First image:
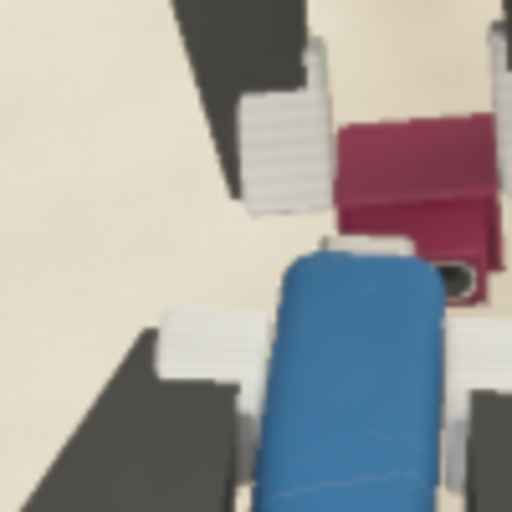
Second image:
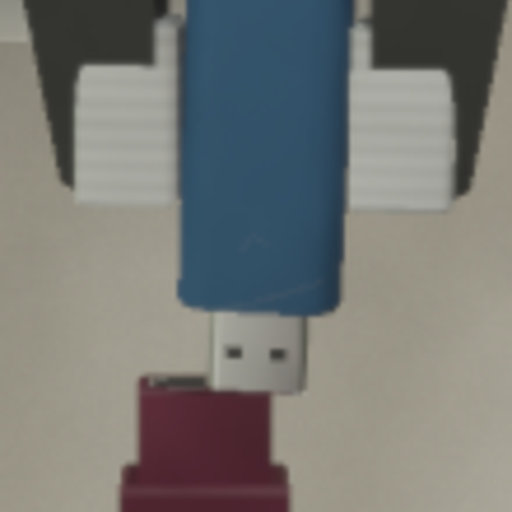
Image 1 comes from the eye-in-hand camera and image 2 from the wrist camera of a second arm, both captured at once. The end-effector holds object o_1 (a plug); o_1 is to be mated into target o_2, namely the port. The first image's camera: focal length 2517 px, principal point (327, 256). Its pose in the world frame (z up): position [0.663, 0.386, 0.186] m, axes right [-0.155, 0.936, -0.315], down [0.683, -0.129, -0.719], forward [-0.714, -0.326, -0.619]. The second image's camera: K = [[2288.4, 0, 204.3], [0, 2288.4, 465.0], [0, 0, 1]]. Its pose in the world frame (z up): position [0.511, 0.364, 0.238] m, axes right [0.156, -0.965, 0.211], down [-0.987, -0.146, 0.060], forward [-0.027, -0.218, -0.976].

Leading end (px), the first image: (366, 248)
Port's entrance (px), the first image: (420, 283)
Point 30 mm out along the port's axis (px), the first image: (423, 482)
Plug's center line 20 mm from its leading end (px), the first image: (355, 380)
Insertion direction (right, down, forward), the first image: [0.03, -0.47, 0.88]
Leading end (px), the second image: (255, 390)
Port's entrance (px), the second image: (204, 382)
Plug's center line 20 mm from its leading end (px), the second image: (265, 145)
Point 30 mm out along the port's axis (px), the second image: (204, 18)
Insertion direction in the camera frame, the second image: [0.00, 0.96, 0.28]
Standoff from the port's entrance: 0.3 mm
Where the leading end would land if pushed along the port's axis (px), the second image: (255, 393)
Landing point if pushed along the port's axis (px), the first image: (366, 246)
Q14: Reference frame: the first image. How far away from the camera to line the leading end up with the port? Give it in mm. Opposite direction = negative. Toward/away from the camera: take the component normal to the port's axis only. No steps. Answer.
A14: 3.5
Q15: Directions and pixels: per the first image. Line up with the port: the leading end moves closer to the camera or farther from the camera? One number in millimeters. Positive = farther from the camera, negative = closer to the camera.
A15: 3.5
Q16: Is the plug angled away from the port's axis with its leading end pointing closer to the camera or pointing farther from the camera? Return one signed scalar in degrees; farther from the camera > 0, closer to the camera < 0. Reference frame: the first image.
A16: -2.2
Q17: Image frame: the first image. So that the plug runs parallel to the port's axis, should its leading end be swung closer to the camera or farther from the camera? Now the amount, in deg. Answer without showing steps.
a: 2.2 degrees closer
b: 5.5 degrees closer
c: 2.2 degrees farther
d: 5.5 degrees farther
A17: c
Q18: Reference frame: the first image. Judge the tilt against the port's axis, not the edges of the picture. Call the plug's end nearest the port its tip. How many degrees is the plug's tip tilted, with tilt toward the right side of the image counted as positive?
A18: 1.7°
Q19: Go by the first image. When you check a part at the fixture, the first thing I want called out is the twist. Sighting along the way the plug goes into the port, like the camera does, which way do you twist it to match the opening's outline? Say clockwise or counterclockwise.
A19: counterclockwise
